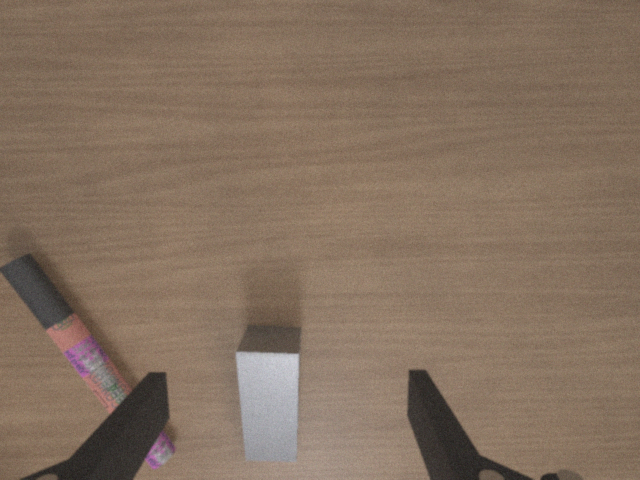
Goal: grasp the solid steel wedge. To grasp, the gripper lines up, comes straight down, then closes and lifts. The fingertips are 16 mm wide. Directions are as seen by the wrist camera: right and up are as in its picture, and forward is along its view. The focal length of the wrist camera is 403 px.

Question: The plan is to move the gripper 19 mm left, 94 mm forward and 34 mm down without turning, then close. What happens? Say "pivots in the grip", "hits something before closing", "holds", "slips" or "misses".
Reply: holds

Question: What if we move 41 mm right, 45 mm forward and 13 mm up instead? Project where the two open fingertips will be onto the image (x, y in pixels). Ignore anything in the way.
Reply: (304, 322) and (480, 321)

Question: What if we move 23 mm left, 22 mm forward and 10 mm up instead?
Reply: (128, 346) and (333, 344)
